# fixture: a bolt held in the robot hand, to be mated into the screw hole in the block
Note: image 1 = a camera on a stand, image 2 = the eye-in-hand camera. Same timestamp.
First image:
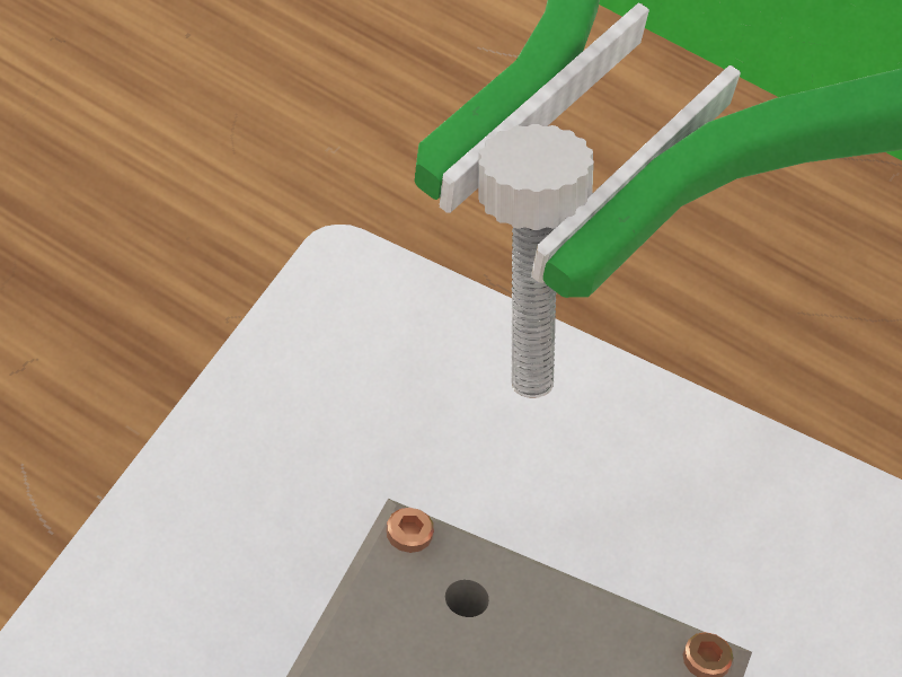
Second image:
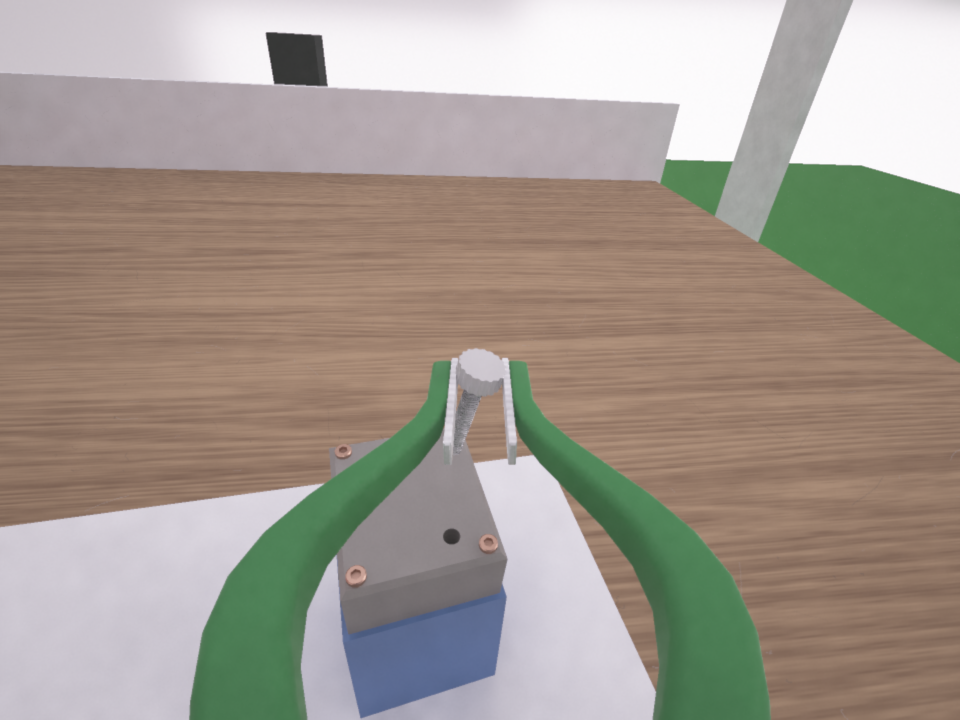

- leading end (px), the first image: (532, 384)
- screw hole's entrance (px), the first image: (467, 598)
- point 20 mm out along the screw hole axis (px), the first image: (488, 511)
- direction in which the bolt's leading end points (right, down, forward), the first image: [0.02, 0.75, 0.66]
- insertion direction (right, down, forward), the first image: [-0.13, 0.66, 0.74]
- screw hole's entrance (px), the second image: (451, 536)
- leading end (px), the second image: (452, 449)
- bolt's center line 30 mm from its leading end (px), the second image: (480, 371)
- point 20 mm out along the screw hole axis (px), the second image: (454, 503)
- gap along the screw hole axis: 4.63 cm
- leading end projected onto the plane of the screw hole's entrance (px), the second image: (446, 536)
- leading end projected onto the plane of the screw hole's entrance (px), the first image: (476, 605)
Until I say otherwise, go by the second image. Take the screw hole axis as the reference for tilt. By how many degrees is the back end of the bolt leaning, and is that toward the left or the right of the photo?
11°, toward the right.
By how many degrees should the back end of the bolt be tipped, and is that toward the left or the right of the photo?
11°, toward the left.
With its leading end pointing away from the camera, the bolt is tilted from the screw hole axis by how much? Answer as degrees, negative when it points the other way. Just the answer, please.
-1
